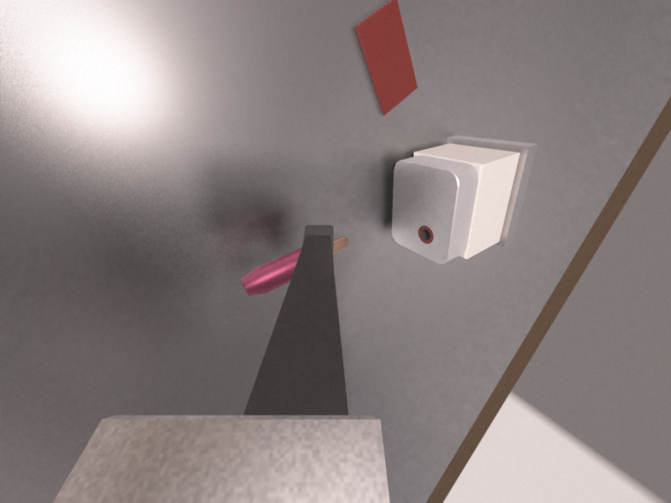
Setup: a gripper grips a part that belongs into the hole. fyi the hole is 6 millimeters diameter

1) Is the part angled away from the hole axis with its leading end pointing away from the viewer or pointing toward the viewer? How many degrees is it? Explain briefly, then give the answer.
If it were straight, the part would be seen about 59° from end-on
It's seen about 66° from end-on
Its back end leans 66 - 59 = 7° away from the viewer, so its leading end points toward the viewer
Answer: Toward, 7 deg

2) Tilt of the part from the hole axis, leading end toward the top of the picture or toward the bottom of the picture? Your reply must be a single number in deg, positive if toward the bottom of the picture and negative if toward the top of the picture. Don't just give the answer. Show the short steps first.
Leading end at (346, 240)
30 mm back along its center line: (284, 269)
If it were straight, that would be at (284, 264)
The difference has a component of 4.1 px toward the bottom of the picture
At about 2.51 px/mm, that's 4.1 / 2.51 = 1.6 mm
Its back end leans asin(1.6 / 30) = 3° that way, so its leading end points toward the top of the picture
Answer: -3

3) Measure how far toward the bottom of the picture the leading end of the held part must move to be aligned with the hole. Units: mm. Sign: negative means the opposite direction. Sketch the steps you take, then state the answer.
Leading end at (346, 240), hole at (425, 234)
Gap along the axis ≈ 43.9 mm
Pushed straight in, it lands at (415, 214)
Its miss has a component of 22.7 px toward the top of the picture
Scale that way ≈ 1.97 px/mm
Offset = 22.7 / 1.97 = 11.5 mm
Answer: +11.5

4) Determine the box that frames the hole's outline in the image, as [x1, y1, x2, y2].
[421, 229, 430, 240]

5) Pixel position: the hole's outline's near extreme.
(429, 233)

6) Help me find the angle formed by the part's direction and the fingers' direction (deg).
58 deg

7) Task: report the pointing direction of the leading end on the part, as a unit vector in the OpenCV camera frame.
[0.84, -0.40, 0.37]

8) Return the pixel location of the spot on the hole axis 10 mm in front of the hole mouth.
(411, 240)
